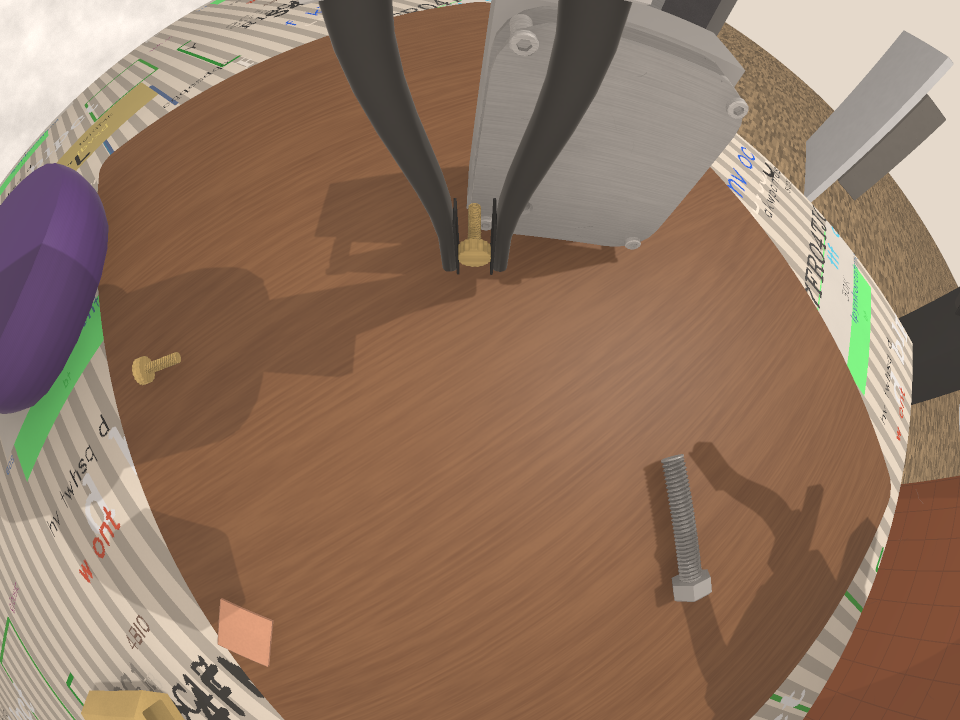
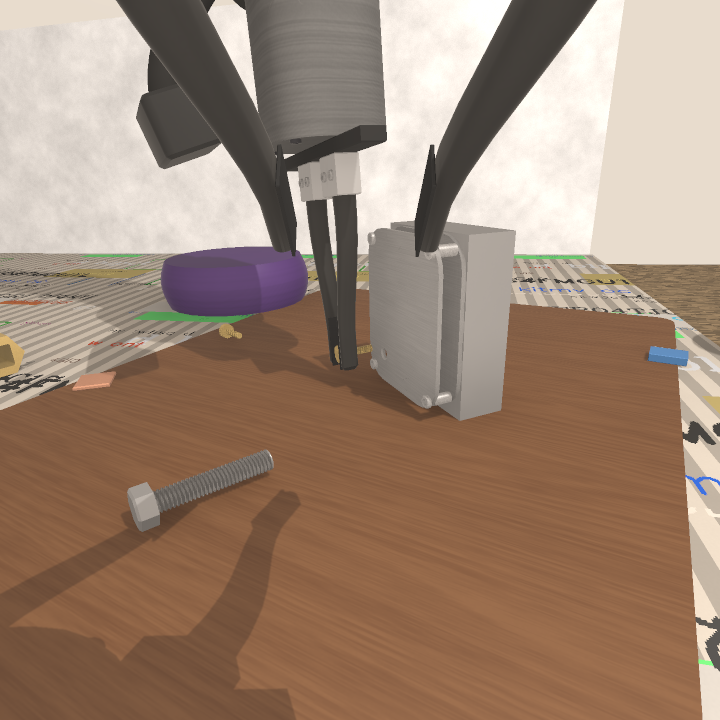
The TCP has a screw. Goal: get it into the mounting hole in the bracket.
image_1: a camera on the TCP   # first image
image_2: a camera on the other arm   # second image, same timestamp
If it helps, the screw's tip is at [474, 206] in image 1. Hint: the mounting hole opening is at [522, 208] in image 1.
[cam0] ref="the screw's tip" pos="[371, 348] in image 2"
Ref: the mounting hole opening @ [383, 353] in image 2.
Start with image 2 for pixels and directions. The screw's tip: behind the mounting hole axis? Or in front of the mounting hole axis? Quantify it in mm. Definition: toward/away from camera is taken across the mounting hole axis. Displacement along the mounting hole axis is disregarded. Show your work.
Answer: Image 2: tip at [371, 348], mounting hole at [383, 353]
Image 1: tip at [474, 206], mounting hole at [522, 208]
Let g be the gap along the axis, d the offset away from image 2's camera, and s the offset downward in image 2
s ≈ -4.0 mm
In image 2 it looks 6.2 mm out along the axis: 0.91 g + 0.43 d = 6.2
In image 1 it looks -14.6 mm across the axis (right is positive): -0.99 d + 0.15 s = -14.6
Solving: g = 0.1 mm, d = 14.1 mm
So: behind, 14.1 mm
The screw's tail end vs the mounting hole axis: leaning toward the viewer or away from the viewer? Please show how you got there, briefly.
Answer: Tip at [371, 348]
10 mm back along its center line: [353, 351]
If it were straight, that would be at [353, 351]
The difference has a component of 0.2 px toward the viewer
At about 0.71 px/mm, that's 0.2 / 0.71 = 0.3 mm
Its tail end leans asin(0.3 / 10) = 2° that way, so its tip points away from the viewer
So: toward
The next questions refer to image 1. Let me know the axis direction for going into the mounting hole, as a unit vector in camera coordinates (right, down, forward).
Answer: [0.03, -0.96, 0.29]
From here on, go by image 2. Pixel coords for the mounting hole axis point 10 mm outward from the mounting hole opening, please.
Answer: [365, 356]
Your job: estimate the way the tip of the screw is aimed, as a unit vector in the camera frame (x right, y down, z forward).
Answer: [0.90, -0.19, 0.39]
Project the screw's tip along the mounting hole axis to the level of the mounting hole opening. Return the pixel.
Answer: [371, 347]
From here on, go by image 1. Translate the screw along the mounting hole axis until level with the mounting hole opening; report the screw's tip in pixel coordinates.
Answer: [474, 206]
